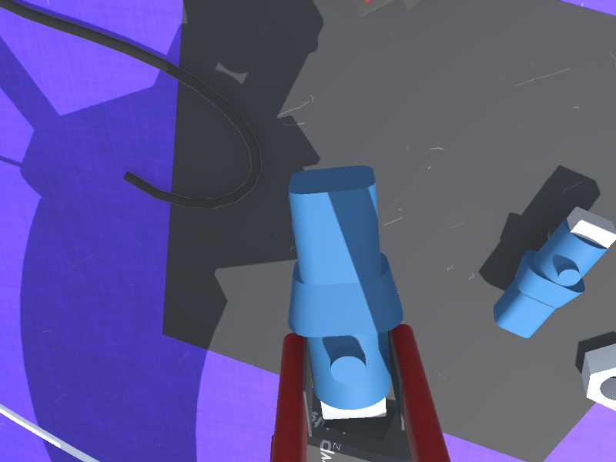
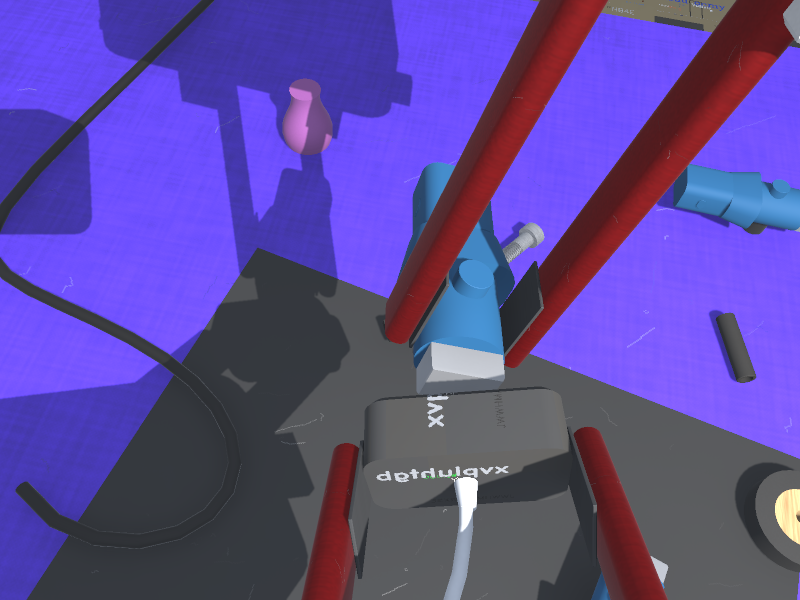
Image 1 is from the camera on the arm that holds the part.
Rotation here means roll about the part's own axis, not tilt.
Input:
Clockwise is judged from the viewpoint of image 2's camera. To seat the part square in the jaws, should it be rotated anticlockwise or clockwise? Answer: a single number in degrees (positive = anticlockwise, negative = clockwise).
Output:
-2

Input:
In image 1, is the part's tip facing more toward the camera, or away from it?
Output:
Away
